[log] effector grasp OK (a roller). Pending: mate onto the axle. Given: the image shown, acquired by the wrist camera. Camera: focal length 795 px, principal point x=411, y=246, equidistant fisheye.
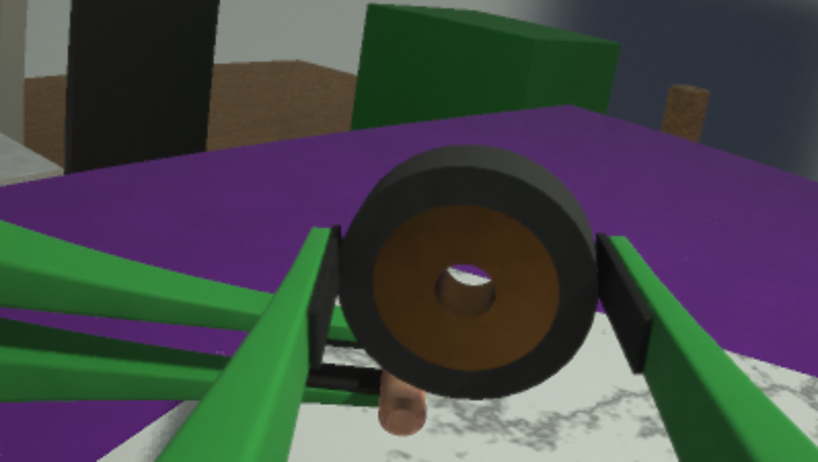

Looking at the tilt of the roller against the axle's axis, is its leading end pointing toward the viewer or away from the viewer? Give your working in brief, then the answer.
Leading end at x=472, y=259
10 mm back along its center line: x=465, y=289
If it were straight, that would be at x=476, y=286
The difference has a component of 3.4 px away from the viewer
At about 6.26 px/mm, that's 3.4 / 6.26 = 0.5 mm
Its rear end leans asin(0.5 / 10) = 3° that way, so its leading end points toward the viewer
=> Toward
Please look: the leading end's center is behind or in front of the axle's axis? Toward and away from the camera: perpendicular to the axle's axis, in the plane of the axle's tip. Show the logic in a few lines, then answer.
Leading end at x=472, y=259, axle at x=401, y=421
Gap along the axis ≈ 3.3 mm
Pushed straight on, it lands at x=471, y=251
Its miss has a component of 168.1 px toward the viewer
Scale that way ≈ 5.19 px/mm
Offset = 168.1 / 5.19 = 32.4 mm
=> In front
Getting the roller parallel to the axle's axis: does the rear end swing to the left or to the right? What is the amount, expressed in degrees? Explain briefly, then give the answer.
Leading end at x=472, y=259
10 mm back along its center line: x=465, y=289
If it were straight, that would be at x=476, y=286
The difference has a component of 11.3 px to the left
At about 6.89 px/mm, that's 11.3 / 6.89 = 1.6 mm
Its rear end leans asin(1.6 / 10) = 9° that way, so its leading end points to the right
=> Right, 9 deg
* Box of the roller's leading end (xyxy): [354, 142, 595, 362]
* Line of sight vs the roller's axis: 27 deg
